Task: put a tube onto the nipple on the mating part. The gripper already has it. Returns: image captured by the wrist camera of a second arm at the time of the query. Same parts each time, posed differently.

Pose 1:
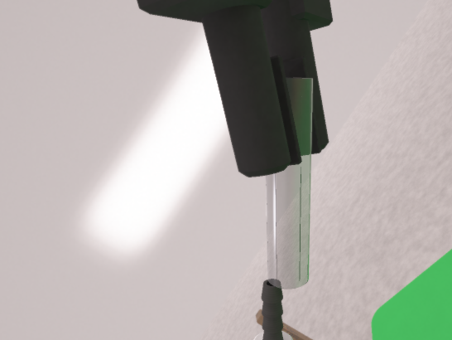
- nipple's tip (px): (271, 283)
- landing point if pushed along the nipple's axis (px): (288, 279)

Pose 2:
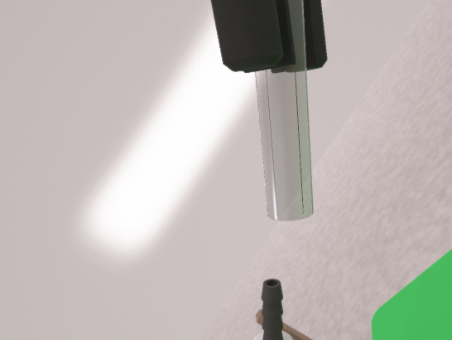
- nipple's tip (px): (271, 283)
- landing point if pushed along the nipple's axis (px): (290, 289)

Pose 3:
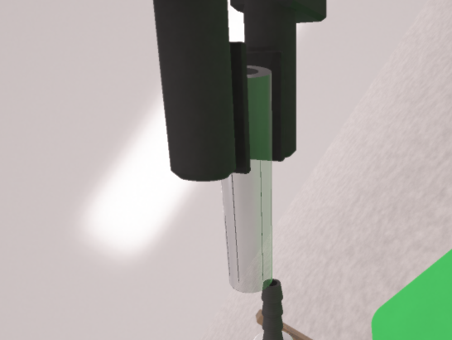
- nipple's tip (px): (271, 283)
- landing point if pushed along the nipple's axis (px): (251, 287)

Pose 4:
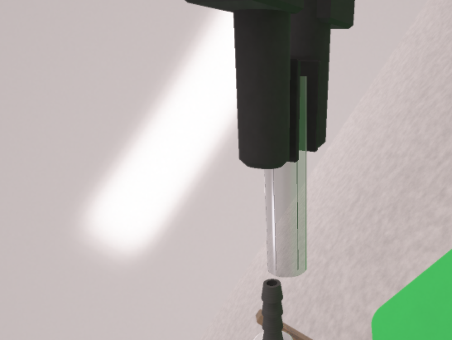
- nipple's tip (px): (271, 283)
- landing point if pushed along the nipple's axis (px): (287, 270)

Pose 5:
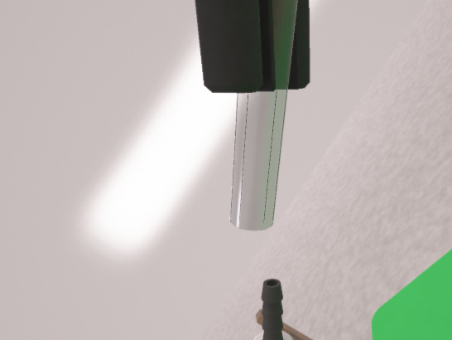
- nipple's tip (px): (271, 283)
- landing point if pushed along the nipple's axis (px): (253, 278)

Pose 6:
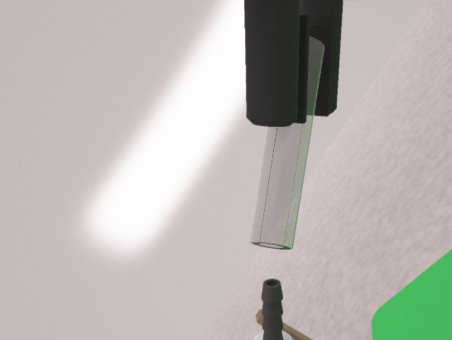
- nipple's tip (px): (271, 283)
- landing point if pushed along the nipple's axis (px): (272, 283)

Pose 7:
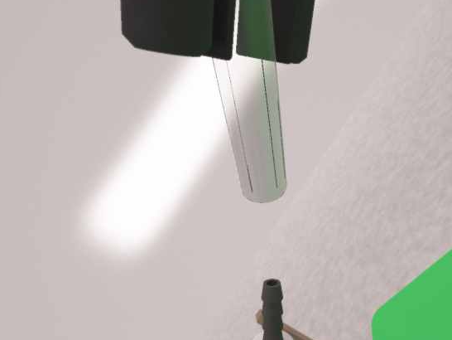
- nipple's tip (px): (271, 283)
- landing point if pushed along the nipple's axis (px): (266, 283)
